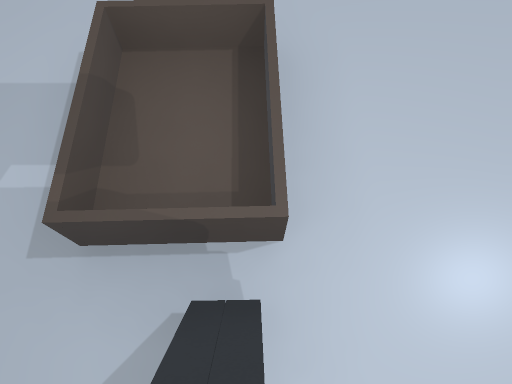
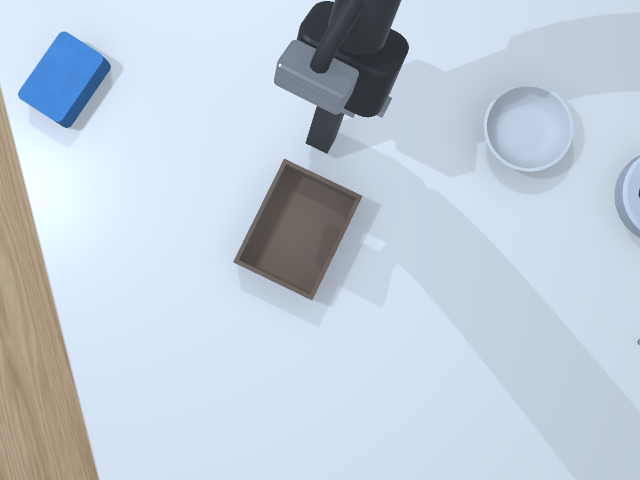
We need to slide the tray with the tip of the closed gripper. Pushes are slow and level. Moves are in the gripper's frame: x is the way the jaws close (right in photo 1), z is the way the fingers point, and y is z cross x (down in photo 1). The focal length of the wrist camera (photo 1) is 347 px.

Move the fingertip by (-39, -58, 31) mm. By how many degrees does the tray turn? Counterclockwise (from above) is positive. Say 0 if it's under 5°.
-13

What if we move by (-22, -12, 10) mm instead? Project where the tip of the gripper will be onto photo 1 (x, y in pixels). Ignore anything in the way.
(168, 284)
